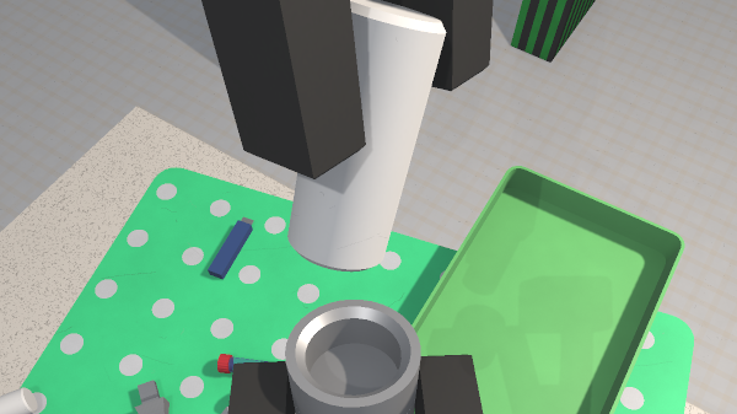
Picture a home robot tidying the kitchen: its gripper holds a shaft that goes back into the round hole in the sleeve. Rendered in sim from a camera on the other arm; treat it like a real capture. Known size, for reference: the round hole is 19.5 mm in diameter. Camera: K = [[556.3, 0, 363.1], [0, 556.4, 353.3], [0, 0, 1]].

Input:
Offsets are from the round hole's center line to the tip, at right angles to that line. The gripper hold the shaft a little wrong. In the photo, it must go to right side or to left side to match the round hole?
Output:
Right side
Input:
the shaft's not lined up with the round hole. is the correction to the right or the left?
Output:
to the right
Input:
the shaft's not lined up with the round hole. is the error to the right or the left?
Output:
to the left
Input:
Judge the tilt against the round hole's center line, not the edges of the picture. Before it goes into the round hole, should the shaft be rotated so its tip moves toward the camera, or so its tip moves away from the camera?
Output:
It should be rotated so its tip moves away from the camera.
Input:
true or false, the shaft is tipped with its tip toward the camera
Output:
true
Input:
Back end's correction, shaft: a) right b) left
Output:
b
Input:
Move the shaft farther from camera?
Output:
No
